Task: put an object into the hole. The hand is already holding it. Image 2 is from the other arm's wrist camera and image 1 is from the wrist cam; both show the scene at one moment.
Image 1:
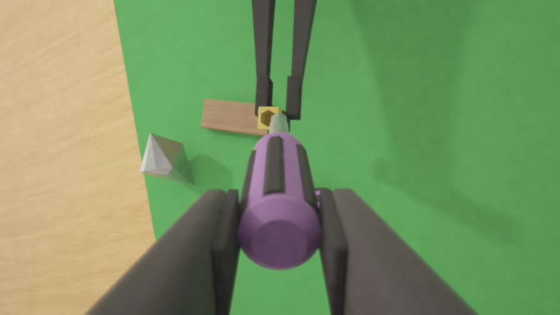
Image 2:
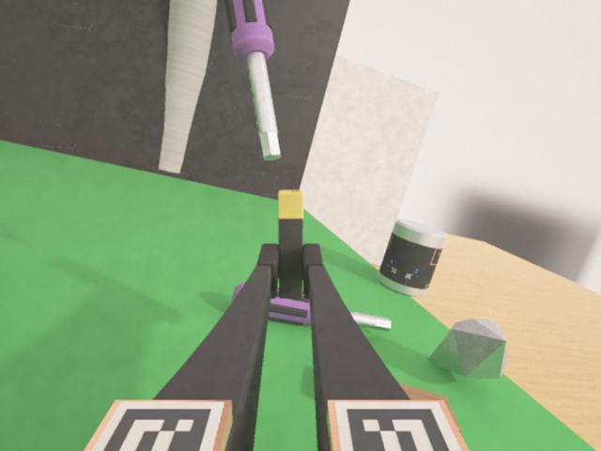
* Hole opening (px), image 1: (268, 118)
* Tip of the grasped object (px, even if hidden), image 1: (278, 120)
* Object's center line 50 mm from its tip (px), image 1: (279, 160)
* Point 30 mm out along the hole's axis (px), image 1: (253, 113)
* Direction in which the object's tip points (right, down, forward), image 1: [0.00, -0.34, 0.94]
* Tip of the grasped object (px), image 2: (272, 158)
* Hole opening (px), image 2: (290, 191)
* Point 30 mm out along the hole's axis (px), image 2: (290, 114)
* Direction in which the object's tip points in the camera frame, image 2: [0.17, 0.98, -0.11]
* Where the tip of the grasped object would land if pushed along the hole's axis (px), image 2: (272, 191)
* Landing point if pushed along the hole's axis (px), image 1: (283, 121)
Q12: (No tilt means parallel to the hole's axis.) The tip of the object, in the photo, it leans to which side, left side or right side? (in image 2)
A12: right
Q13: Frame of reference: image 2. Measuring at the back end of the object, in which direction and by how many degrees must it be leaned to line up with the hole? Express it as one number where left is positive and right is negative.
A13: -9°
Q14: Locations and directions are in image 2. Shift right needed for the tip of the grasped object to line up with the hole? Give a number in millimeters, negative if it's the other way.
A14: +7
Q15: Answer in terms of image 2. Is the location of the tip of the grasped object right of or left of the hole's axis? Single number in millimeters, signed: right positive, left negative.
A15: -7
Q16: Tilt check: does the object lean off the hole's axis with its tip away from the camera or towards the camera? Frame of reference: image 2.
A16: Towards
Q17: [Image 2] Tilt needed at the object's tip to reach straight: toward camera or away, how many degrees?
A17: Away, 18°
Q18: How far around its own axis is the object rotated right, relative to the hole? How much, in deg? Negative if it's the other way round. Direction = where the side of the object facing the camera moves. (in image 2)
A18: +1
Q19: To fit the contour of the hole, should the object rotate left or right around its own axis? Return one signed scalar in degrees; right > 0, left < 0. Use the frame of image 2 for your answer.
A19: -1
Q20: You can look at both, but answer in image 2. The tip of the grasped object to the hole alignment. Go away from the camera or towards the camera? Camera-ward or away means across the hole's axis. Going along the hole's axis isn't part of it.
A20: Towards
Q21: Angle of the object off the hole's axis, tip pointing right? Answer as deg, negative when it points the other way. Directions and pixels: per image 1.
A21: -9
